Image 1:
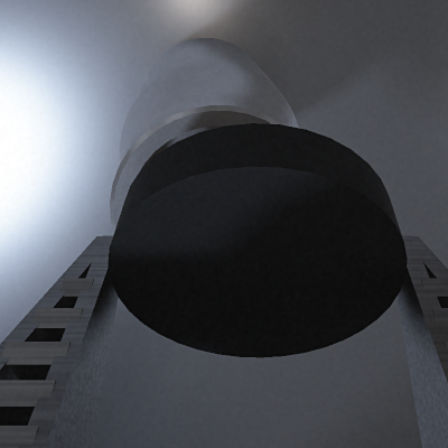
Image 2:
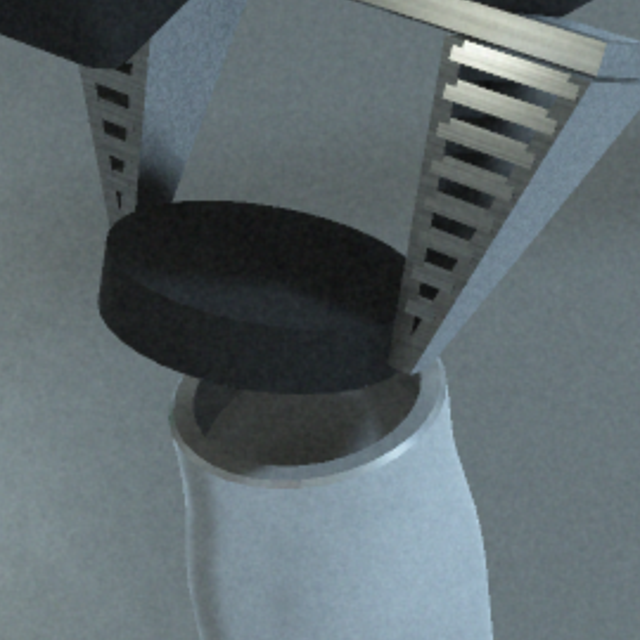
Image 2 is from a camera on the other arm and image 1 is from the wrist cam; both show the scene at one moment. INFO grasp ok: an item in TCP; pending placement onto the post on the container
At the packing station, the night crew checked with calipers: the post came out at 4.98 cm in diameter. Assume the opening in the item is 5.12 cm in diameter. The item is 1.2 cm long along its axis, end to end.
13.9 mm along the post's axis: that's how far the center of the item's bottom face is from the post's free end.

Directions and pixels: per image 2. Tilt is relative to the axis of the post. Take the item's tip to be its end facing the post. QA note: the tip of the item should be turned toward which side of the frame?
Right
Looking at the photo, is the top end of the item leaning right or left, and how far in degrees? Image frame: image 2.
Right, 19°
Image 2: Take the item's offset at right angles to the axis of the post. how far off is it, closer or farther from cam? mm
farther, 3.8 mm
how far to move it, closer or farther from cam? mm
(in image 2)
closer, 3.8 mm
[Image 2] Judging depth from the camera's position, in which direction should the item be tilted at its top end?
Toward the camera's position
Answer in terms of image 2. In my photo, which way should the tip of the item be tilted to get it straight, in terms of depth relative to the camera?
Away from the camera
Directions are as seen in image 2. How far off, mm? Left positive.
6.4 mm
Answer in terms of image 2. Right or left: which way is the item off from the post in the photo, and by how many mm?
Left, 6.4 mm
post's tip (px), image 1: (219,209)
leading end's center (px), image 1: (257,230)
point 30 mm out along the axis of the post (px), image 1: (228,286)
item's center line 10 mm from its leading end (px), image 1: (257,271)
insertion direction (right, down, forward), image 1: [-0.13, -0.25, 0.96]
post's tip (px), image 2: (307,388)
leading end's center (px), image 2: (258,320)
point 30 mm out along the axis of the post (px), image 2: (283,249)
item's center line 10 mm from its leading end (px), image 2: (267,268)
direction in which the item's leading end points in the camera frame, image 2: [-0.20, 0.92, 0.34]
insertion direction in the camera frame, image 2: [0.08, 0.83, 0.55]
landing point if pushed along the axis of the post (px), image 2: (269,382)
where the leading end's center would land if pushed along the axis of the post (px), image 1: (249,201)
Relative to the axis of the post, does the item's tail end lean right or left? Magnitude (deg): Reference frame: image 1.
10 deg left
